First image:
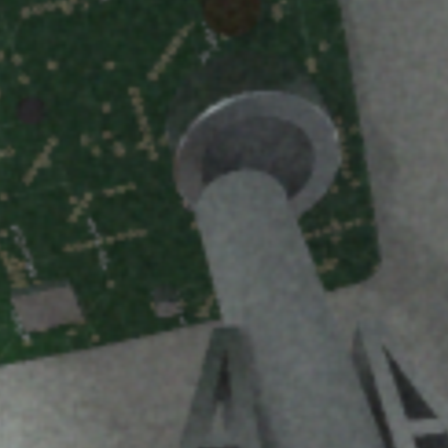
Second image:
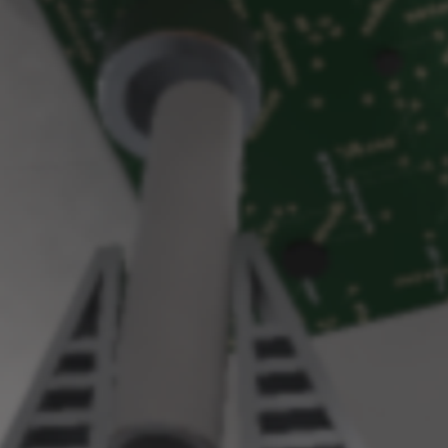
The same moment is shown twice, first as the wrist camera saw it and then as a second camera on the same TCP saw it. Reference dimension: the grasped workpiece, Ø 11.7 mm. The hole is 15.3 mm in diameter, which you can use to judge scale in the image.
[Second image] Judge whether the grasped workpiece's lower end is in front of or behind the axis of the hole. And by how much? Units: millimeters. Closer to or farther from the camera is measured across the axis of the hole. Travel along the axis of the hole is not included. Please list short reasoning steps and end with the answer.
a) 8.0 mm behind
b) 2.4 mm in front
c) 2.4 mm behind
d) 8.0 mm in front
The second image: tip at (198,117), hole at (178,102)
The first image: tip at (241,207), hole at (258,165)
Let g be the gap along the axis, d the offset away from the second image's camera, and s the offset to the right in the second image
s ≈ 2.8 mm
In the second image it looks 1.8 mm out along the axis: 0.57 g + 0.82 d - 0.01 s = 1.8
In the first image it looks 4.6 mm out along the axis: 0.58 g - 0.73 d - 0.37 s = 4.6
Solving: g = 6.7 mm, d = -2.4 mm
So: b

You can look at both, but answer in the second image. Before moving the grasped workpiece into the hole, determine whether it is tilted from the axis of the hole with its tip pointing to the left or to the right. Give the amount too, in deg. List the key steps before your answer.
Tip at (198,117)
50 mm back along its center line: (166,408)
If it were straight, that would be at (185,407)
The difference has a component of 19.2 px to the left
At about 10.01 px/mm, that's 19.2 / 10.01 = 1.9 mm
Its tail end leans asin(1.9 / 50) = 2° that way, so its tip points to the right
So: 2° right

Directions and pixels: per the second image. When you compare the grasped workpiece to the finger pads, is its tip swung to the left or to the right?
right

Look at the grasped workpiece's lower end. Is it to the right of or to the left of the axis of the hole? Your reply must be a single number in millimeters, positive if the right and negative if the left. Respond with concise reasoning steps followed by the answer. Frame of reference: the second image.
Tip at (198,117), hole at (178,102)
Gap along the axis ≈ 6.6 mm
Pushed straight in, it lands at (199,88)
Its miss has a component of 20.7 px to the right
Scale that way ≈ 7.35 px/mm
Offset = 20.7 / 7.35 = 2.8 mm
So: 2.8
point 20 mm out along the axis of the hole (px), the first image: (287,259)
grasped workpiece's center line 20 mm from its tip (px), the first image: (275,310)
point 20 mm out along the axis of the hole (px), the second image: (172,194)
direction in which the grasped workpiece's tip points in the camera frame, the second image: [0.08, -0.65, 0.76]
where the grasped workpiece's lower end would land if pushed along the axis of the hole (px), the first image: (233,178)
